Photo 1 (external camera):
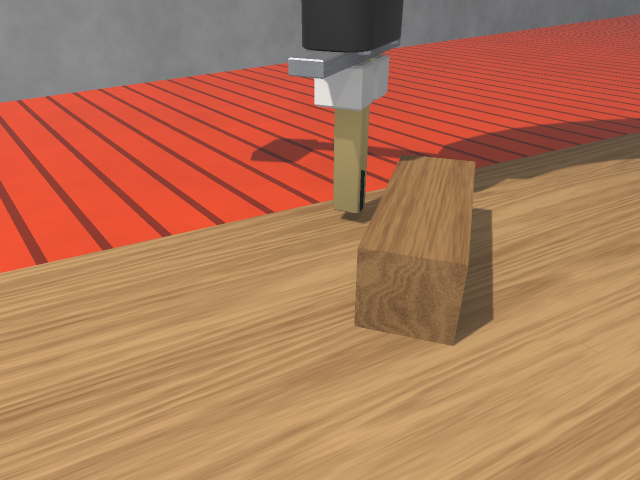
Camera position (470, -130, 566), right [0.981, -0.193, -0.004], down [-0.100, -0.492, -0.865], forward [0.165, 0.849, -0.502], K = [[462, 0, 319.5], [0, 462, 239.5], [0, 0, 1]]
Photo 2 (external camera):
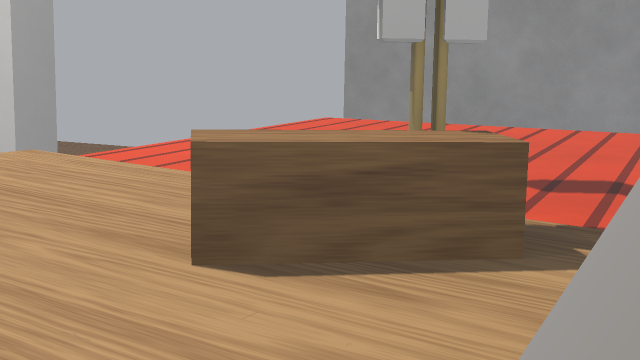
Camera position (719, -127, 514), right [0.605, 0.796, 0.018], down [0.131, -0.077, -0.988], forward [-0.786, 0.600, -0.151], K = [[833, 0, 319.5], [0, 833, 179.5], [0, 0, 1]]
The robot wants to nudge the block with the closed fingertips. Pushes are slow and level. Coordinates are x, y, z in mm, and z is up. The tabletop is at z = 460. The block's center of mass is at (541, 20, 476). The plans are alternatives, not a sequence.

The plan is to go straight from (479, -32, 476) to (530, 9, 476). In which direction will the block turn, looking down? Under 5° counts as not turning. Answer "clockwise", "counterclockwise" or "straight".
straight

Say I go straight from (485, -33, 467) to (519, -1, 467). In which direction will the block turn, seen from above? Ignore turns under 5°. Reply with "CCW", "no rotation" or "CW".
no rotation

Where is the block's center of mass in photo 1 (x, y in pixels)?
(422, 233)

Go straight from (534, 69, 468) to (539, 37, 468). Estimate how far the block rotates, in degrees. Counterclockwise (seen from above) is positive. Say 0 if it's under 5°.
-13

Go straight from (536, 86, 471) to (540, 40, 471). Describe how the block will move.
It slides, and turns clockwise by about 15° (seen from above).

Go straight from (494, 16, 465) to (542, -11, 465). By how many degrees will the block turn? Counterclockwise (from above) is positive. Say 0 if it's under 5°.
40

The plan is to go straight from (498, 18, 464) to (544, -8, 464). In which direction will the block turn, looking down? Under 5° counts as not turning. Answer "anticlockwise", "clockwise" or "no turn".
anticlockwise

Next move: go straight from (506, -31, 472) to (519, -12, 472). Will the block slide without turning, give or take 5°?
Yes.

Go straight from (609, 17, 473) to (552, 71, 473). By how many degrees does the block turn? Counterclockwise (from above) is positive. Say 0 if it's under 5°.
33

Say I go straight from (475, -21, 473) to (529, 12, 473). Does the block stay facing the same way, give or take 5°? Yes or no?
No

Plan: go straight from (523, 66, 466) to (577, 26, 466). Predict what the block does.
It slides, and turns clockwise by about 50° (seen from above).

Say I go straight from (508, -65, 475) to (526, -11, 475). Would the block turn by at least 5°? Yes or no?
No

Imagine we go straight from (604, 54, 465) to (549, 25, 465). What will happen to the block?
It slides, and turns counterclockwise by about 20° (seen from above).
